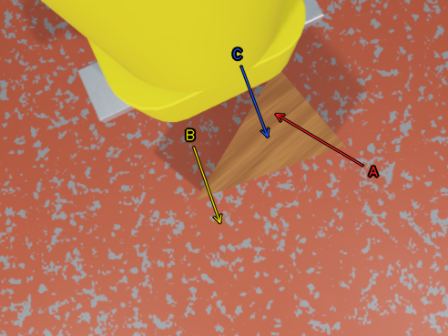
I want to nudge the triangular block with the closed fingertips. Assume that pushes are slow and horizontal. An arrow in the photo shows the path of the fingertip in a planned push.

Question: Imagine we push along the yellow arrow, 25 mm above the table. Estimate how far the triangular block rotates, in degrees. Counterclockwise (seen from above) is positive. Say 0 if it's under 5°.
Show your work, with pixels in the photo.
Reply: The push goes from [193, 147] to [219, 222].
In the photo, it goes mostly down.
The center of mass is at [269, 138].
The push's line passes left of the center of mass.
Pushing down, left of the center of mass, turns it counterclockwise.
Answer: 26
